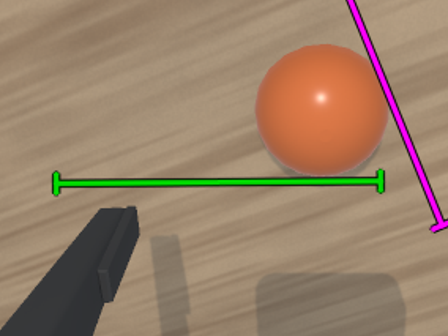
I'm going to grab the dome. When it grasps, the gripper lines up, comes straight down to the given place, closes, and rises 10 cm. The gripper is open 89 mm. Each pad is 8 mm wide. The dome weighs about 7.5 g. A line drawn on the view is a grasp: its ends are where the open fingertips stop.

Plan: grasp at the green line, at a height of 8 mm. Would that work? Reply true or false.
false
